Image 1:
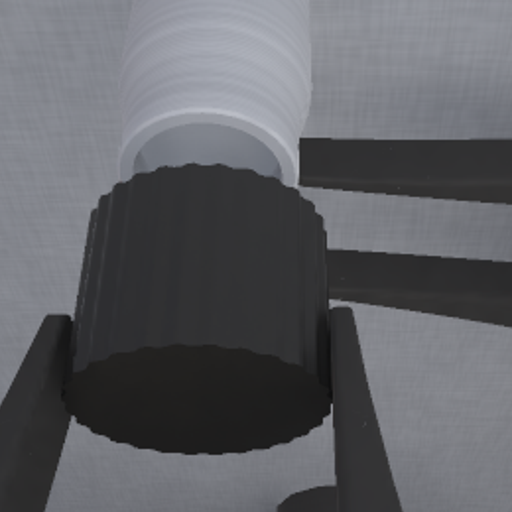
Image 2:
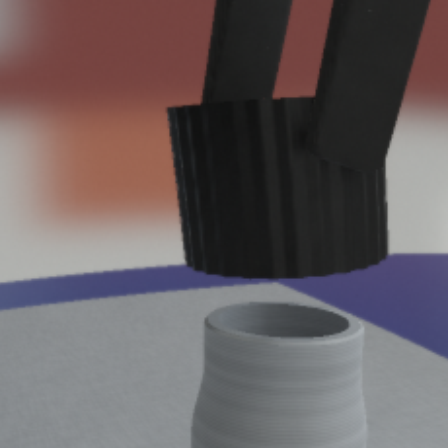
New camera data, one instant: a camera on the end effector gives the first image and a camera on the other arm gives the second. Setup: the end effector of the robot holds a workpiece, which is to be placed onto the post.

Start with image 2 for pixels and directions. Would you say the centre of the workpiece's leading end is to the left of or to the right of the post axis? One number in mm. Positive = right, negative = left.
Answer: 0.1
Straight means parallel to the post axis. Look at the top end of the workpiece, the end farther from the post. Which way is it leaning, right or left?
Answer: Left
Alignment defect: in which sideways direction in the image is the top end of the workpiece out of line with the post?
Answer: Left
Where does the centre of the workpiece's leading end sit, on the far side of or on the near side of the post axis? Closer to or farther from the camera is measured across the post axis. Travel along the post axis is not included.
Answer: near side
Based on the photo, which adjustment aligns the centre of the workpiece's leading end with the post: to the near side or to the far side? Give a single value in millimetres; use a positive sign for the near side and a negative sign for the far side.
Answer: -1.0
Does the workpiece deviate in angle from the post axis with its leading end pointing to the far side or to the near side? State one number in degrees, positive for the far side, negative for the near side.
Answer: 3
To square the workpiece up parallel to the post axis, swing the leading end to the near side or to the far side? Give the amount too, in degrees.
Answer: 3 degrees to the near side
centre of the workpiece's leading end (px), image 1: [209, 237]
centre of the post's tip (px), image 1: [208, 178]
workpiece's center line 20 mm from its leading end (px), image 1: [202, 343]
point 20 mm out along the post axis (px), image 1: [200, 265]
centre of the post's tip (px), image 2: [284, 319]
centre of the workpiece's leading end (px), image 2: [286, 253]
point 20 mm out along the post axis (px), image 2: [286, 221]
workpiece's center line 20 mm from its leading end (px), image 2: [278, 152]
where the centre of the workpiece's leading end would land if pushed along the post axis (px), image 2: [284, 320]
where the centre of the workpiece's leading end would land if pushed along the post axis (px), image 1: [213, 179]
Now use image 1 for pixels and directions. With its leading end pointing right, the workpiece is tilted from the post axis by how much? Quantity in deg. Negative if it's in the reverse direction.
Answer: -1
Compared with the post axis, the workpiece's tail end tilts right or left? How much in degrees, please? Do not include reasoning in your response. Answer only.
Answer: 1 degree right
